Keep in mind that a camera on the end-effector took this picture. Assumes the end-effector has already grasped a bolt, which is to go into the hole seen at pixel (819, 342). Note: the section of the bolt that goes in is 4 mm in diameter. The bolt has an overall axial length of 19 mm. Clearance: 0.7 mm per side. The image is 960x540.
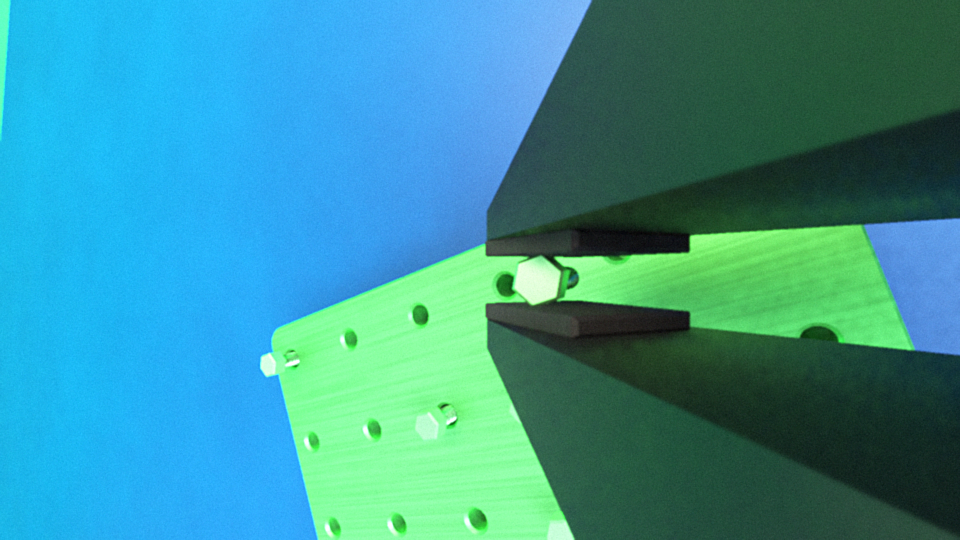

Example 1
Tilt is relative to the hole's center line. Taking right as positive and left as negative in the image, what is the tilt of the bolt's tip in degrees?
-8°
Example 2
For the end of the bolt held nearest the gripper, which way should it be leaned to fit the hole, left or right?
left
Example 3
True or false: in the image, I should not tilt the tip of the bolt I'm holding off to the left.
True
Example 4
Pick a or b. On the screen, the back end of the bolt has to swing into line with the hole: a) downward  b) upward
a
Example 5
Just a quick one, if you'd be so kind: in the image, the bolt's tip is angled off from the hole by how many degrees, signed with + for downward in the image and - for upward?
+3°
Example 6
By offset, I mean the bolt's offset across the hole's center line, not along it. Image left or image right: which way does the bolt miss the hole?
Image left
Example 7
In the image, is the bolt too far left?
Yes
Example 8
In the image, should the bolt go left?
No
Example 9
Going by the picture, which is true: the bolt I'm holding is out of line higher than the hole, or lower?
higher
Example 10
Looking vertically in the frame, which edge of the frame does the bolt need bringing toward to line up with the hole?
The bottom edge
